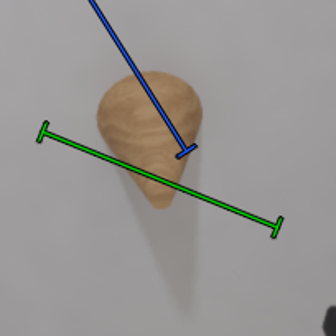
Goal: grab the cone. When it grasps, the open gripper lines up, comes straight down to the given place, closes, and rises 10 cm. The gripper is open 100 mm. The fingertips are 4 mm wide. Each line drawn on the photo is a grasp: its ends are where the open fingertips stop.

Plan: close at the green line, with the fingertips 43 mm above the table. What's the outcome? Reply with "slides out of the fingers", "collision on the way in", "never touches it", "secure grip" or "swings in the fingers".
secure grip
